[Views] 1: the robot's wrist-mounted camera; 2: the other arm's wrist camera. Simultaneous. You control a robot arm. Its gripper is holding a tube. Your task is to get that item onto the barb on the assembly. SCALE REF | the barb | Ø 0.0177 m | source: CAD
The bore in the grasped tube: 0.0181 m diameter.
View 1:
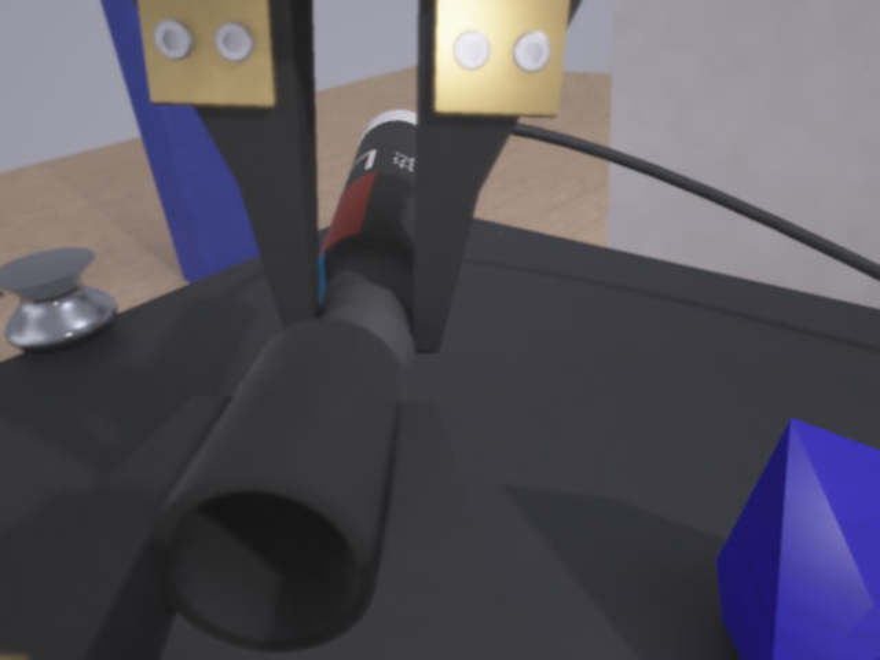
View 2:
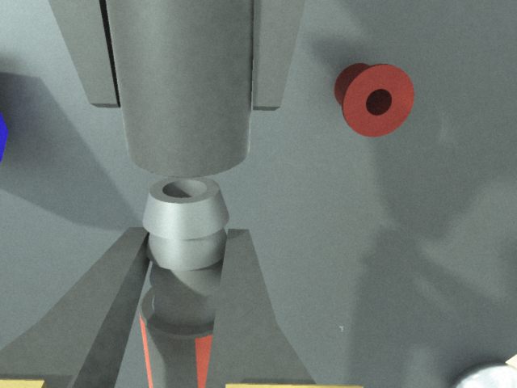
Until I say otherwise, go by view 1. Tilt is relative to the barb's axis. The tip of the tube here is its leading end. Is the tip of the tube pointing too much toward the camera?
No

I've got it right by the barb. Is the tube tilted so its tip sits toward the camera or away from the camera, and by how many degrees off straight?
Tip away from the camera, 7°

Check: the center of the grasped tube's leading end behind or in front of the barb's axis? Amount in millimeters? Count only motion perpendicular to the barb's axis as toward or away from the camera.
4.2 mm in front

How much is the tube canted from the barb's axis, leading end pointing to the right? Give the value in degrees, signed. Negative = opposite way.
3

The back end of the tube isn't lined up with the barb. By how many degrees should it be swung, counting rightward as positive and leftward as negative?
+3°
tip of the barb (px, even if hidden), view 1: (356, 374)
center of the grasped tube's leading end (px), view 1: (331, 387)
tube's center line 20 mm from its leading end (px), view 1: (299, 471)
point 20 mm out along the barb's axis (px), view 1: (339, 462)
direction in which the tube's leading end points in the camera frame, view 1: [0.04, -0.40, 0.91]
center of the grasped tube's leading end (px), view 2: (189, 148)
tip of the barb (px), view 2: (184, 188)
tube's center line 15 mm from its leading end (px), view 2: (185, 63)
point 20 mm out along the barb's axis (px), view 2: (178, 87)
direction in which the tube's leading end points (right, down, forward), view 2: [-0.05, 0.84, 0.54]
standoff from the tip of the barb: 10.1 mm
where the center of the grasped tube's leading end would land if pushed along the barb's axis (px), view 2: (192, 198)
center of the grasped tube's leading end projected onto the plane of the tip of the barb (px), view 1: (340, 348)

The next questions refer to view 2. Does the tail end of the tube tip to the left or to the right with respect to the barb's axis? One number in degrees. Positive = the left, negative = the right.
0
